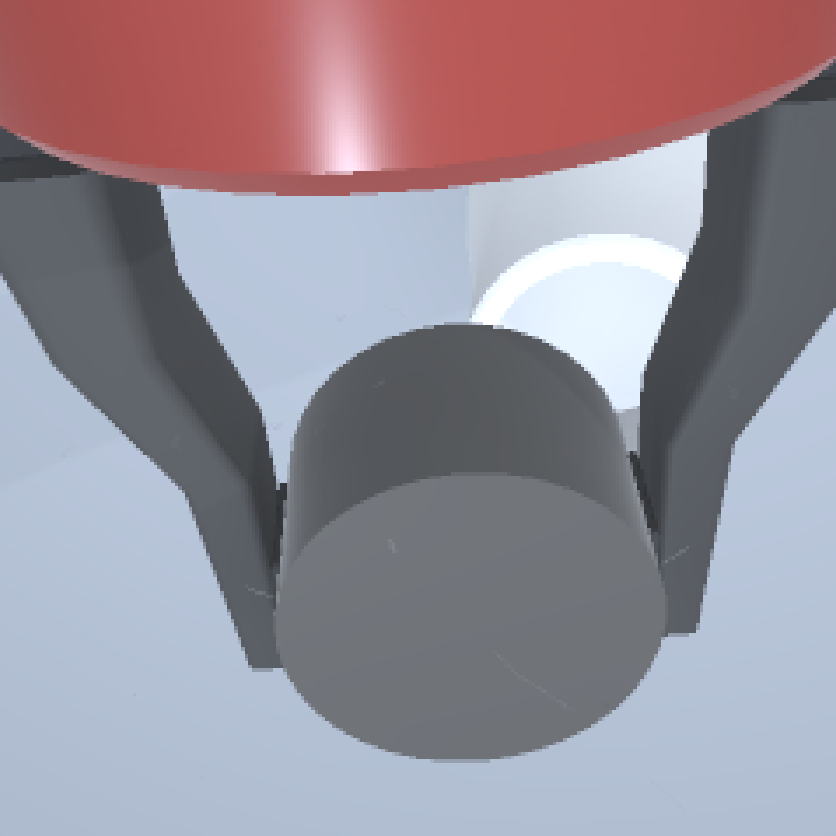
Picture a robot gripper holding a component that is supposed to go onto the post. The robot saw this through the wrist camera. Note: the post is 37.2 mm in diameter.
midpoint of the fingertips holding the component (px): x=468, y=607
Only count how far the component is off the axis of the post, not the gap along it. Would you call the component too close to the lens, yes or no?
No
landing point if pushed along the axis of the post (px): x=474, y=376
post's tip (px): x=600, y=369
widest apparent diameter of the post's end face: 270 px
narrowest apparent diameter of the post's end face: 234 px
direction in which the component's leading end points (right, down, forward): [-0.03, -0.69, 0.72]
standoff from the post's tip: 22.6 mm
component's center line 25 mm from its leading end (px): x=468, y=611
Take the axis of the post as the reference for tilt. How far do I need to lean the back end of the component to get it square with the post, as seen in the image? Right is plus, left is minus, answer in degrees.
-8.5°
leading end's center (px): x=457, y=475
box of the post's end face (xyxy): [468, 242, 737, 478]
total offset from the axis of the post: 17.1 mm
